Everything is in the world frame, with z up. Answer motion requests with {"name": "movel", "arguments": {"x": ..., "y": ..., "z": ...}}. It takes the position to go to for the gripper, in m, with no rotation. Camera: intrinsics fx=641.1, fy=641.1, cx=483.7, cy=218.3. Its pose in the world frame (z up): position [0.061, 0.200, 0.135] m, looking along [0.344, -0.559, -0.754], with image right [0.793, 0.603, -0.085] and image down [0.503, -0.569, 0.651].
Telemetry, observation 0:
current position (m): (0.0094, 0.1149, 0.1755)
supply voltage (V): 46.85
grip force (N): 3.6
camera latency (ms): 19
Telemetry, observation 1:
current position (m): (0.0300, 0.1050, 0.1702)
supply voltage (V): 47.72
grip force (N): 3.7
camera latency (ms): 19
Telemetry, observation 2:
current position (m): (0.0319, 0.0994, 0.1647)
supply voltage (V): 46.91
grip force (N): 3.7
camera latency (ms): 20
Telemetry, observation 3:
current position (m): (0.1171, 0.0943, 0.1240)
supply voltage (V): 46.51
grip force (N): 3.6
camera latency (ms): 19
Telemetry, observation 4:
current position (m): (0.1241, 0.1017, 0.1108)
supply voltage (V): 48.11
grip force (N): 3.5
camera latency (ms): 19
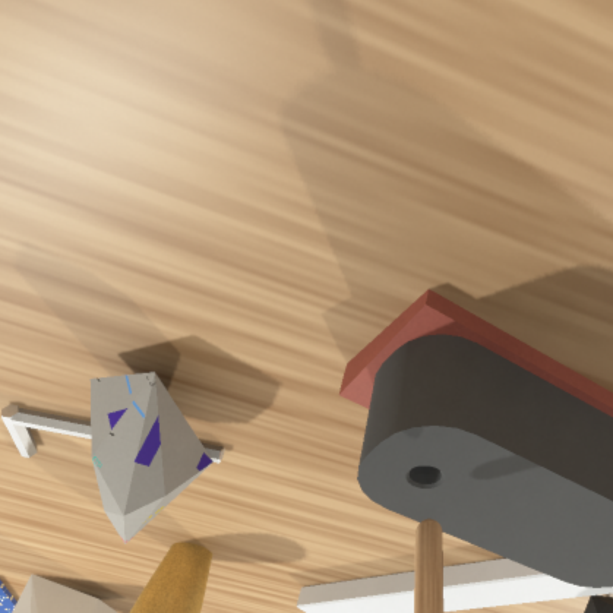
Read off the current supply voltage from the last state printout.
48.11 V

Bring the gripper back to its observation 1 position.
{"name": "movel", "arguments": {"x": 0.0300, "y": 0.1050, "z": 0.1702}}

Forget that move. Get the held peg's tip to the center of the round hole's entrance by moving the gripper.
{"name": "movel", "arguments": {"x": 0.1211, "y": 0.1031, "z": 0.1043}}

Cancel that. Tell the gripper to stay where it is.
{"name": "movel", "arguments": {"x": 0.1241, "y": 0.1017, "z": 0.1108}}
